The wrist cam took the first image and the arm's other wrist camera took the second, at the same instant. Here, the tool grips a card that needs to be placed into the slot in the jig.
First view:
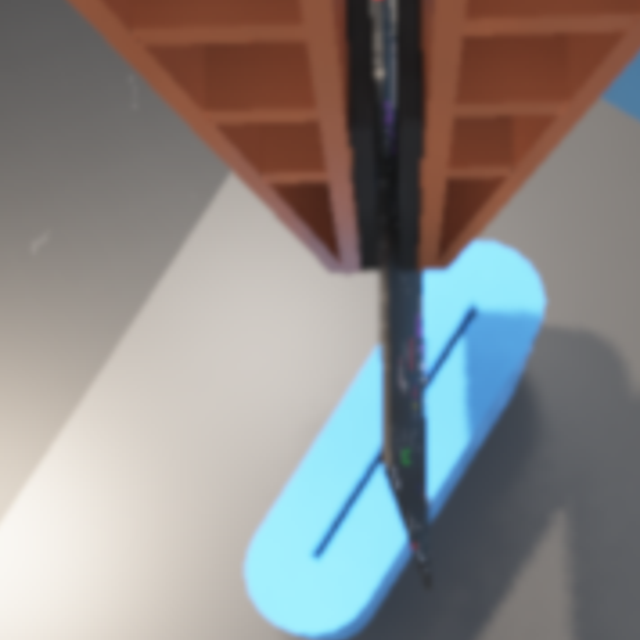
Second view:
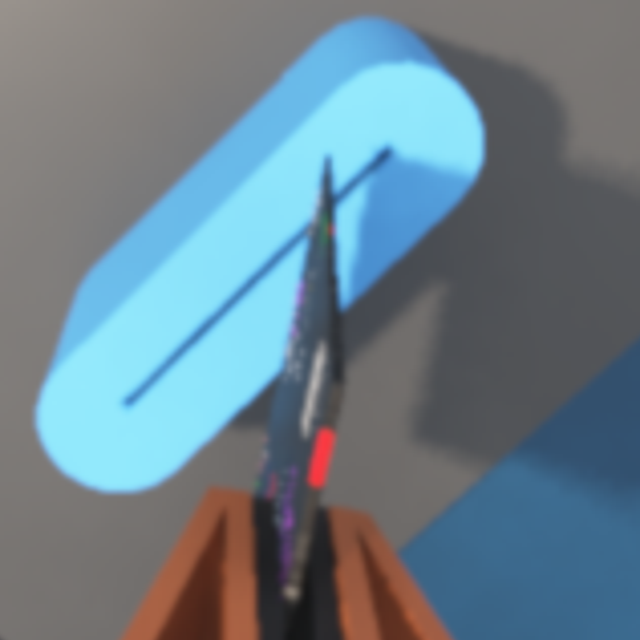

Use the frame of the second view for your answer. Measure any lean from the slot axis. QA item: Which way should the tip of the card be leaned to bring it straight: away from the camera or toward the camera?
The tip should be leaned 4° toward the camera.

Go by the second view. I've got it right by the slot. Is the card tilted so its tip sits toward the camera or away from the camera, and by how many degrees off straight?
Tip away from the camera, 4°

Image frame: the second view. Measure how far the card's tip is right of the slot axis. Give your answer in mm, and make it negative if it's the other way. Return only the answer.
4

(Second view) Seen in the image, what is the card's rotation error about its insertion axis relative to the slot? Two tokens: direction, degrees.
anticlockwise 33

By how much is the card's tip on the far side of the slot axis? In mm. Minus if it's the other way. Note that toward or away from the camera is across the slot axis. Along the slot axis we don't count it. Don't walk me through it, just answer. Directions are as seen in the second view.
4

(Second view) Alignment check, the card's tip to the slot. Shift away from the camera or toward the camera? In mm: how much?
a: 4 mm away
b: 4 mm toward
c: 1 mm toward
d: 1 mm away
b

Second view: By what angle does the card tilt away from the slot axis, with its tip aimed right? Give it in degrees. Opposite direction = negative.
3

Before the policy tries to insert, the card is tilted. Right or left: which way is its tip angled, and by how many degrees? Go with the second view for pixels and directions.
Right, 3 degrees
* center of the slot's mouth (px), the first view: [396, 431]
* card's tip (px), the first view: [424, 428]
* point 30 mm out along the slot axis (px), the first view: [396, 390]
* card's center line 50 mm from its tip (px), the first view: [405, 323]
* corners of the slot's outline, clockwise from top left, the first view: [470, 308], [476, 312], [321, 554], [315, 551]
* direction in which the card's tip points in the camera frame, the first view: [0.09, 0.13, 0.99]
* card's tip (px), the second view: [287, 352]
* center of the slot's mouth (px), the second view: [255, 281]
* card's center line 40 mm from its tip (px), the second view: [278, 476]
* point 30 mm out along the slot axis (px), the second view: [258, 362]
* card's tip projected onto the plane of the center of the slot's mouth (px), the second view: [283, 308]
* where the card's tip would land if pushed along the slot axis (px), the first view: [422, 448]
